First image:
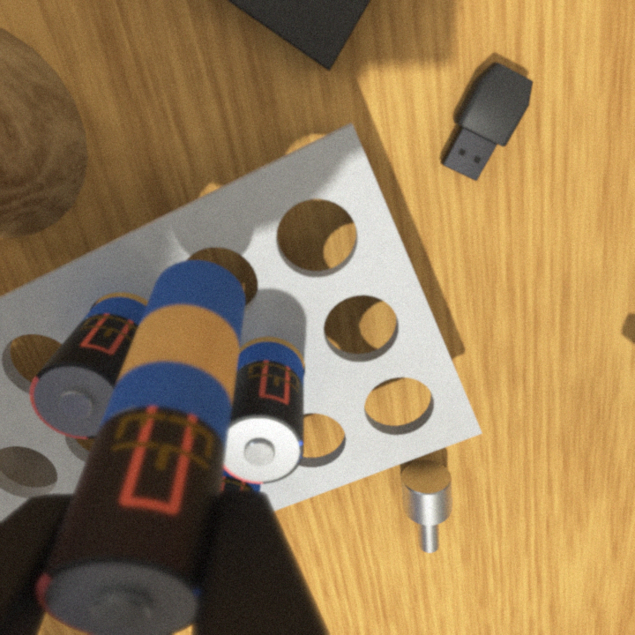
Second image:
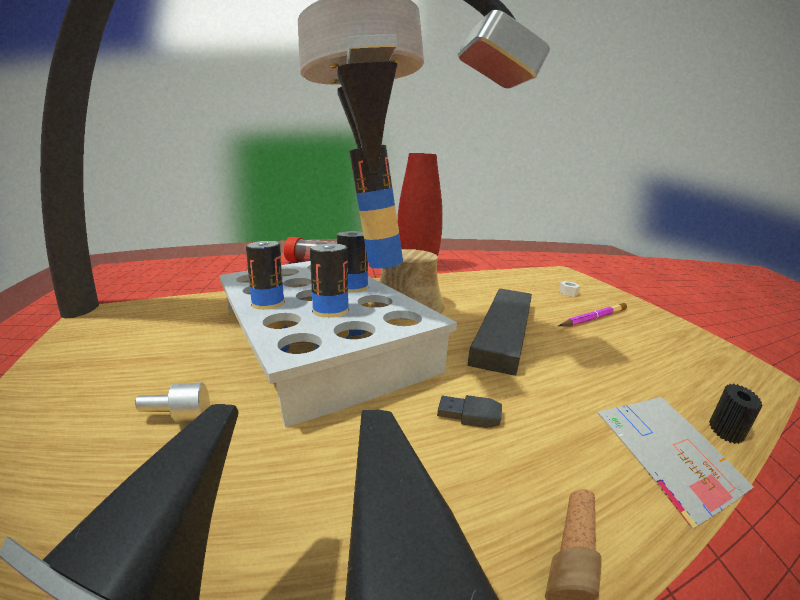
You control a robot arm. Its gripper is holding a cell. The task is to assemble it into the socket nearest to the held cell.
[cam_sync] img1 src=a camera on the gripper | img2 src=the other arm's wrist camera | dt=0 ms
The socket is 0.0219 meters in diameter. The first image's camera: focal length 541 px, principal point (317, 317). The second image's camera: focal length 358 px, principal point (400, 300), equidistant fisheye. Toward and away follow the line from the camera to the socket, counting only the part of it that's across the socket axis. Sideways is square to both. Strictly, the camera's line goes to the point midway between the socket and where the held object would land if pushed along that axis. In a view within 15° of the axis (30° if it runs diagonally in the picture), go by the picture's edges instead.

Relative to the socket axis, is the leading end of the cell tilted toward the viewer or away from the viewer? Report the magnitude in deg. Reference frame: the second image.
2° away
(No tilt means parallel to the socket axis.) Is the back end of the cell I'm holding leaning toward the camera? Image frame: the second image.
Yes.
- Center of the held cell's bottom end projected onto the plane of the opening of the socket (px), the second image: (385, 300)
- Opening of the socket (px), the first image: (218, 284)
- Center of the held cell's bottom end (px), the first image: (200, 298)
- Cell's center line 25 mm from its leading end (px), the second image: (379, 223)
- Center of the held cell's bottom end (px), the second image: (386, 263)
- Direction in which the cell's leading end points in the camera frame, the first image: [-0.03, -0.59, 0.81]
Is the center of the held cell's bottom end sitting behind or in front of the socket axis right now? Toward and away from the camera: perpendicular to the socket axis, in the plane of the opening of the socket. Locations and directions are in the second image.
Behind
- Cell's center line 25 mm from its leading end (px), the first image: (181, 369)
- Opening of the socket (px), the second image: (375, 301)
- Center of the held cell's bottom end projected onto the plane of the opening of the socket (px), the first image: (215, 262)
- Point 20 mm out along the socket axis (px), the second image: (375, 270)
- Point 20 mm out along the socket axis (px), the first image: (206, 316)
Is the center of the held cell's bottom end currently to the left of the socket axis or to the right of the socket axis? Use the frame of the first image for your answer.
Left
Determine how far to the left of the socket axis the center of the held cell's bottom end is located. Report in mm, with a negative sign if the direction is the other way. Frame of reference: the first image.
3
